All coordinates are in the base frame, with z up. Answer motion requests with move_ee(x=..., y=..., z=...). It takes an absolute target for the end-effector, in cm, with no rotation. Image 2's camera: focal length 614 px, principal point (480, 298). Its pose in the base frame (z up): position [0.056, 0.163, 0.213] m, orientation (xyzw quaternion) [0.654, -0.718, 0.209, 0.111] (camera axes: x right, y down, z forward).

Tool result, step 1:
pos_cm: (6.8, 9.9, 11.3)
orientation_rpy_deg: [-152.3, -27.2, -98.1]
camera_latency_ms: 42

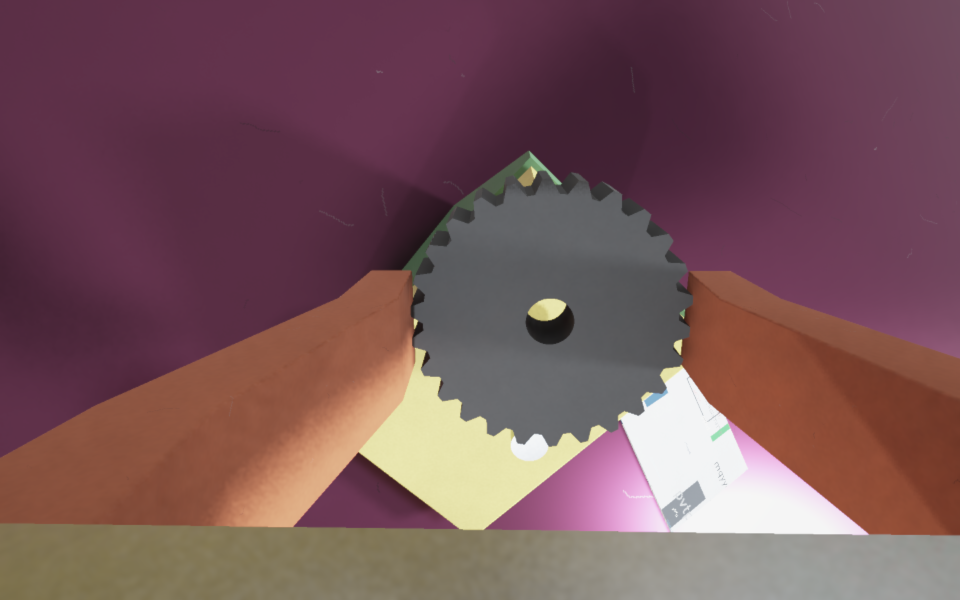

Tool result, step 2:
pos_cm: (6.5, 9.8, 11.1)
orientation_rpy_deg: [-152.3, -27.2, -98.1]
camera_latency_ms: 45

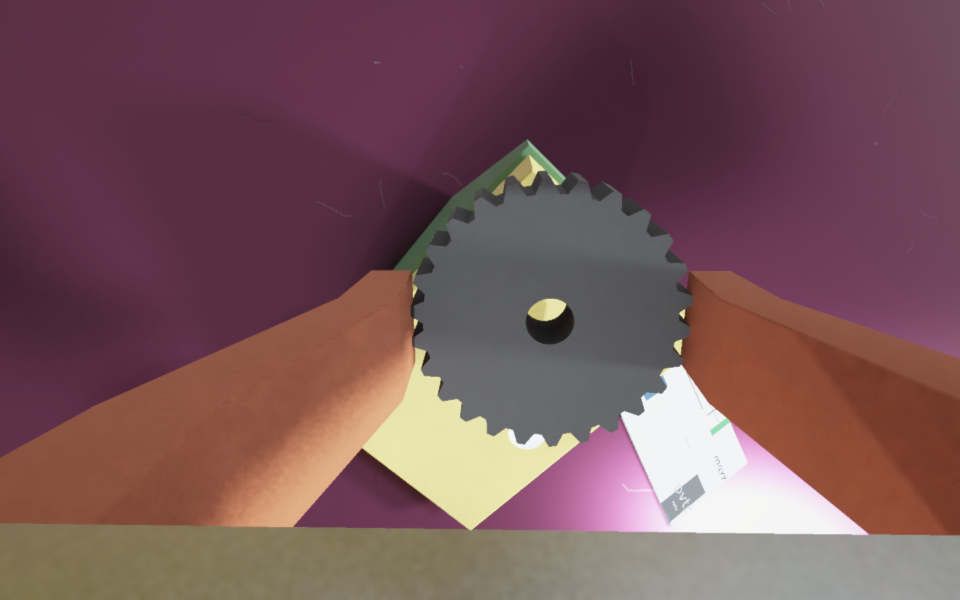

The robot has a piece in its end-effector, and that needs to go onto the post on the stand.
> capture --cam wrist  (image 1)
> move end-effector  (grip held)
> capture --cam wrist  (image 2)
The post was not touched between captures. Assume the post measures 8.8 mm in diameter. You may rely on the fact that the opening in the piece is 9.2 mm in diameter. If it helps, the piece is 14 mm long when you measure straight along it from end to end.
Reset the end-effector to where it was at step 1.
move_ee(x=6.8, y=9.9, z=11.3)

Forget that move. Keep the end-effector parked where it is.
move_ee(x=6.5, y=9.8, z=11.1)
